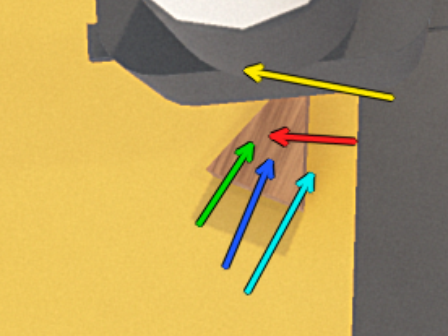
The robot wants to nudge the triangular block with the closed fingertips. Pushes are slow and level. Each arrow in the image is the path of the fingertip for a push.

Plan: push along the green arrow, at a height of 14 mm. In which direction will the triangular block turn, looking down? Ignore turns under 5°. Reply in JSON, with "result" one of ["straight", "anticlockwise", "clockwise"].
{"result": "clockwise"}
